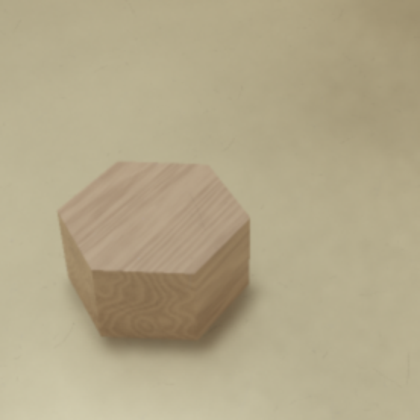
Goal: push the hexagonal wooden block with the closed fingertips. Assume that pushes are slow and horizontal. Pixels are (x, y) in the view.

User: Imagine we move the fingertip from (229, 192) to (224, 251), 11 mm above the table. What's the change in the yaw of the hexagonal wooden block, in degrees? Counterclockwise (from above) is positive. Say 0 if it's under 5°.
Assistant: -15
